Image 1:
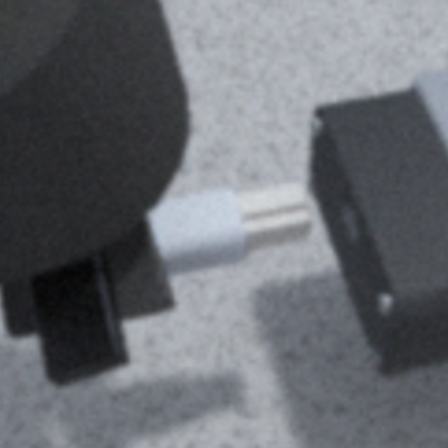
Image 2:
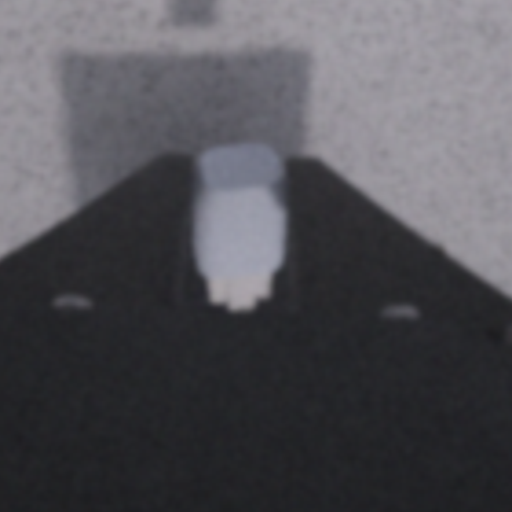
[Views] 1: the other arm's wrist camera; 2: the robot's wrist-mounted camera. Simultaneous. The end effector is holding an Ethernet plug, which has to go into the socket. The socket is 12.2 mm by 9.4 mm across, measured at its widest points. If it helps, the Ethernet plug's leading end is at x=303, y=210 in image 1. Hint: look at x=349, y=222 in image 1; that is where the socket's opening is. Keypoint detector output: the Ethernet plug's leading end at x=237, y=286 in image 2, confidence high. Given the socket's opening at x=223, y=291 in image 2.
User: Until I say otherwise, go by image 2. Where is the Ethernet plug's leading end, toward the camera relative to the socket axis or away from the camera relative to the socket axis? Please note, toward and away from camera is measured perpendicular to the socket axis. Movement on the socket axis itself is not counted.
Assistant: Toward
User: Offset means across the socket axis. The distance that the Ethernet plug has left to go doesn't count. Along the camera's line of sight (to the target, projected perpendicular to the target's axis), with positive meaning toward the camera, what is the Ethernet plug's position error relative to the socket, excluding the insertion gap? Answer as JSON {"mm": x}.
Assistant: {"mm": 4.6}
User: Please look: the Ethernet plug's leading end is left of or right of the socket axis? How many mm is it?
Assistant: 2.9 mm right
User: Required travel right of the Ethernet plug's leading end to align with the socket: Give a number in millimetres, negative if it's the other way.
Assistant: -2.9
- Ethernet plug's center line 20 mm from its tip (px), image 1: x=216, y=228
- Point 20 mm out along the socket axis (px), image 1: x=265, y=239
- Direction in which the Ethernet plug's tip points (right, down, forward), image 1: [0.98, -0.20, 0.09]
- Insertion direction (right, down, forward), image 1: [0.98, -0.20, 0.09]
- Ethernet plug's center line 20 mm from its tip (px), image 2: x=238, y=239
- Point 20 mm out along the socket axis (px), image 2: x=223, y=247
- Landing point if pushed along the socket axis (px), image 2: x=236, y=308
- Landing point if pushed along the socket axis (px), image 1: x=348, y=201
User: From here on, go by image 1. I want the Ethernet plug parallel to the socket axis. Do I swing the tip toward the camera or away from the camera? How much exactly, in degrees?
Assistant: 0 deg
